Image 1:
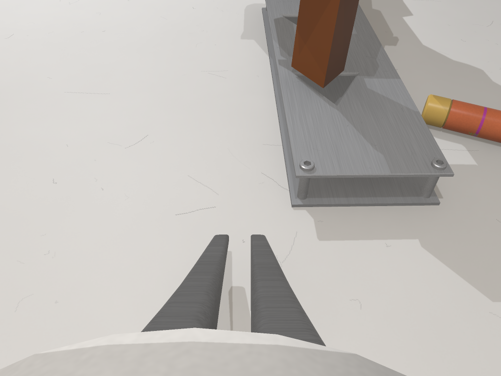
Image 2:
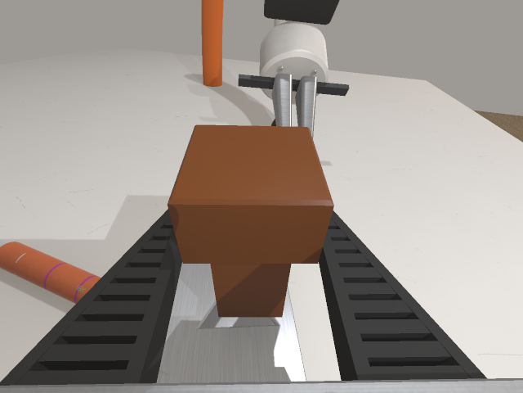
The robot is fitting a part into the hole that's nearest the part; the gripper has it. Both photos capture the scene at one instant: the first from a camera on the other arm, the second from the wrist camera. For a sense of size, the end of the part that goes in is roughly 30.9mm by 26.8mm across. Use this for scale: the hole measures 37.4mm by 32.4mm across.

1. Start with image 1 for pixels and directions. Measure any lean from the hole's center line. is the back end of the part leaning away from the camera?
yes
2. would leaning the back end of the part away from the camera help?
no
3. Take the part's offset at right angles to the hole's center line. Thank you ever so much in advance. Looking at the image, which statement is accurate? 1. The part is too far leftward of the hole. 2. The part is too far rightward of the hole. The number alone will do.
1
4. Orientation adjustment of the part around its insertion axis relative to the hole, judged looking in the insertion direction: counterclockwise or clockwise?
counterclockwise
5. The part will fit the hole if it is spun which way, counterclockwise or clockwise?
counterclockwise
